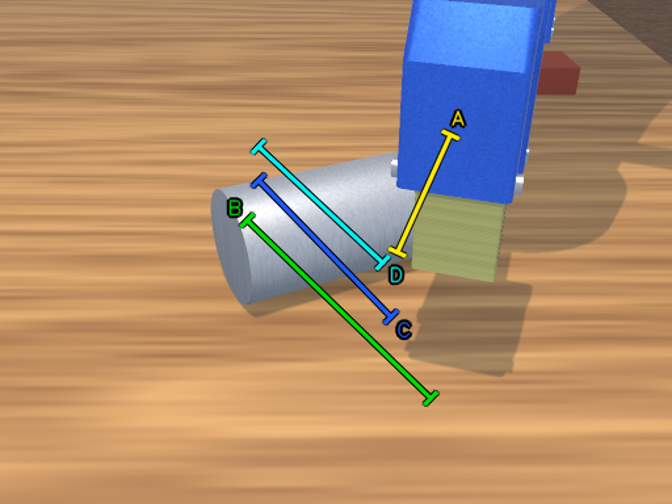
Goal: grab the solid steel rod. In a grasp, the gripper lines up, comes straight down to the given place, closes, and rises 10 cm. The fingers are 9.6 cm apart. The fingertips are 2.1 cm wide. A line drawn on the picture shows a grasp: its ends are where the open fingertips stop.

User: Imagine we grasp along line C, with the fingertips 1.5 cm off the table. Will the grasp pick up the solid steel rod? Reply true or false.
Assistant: true
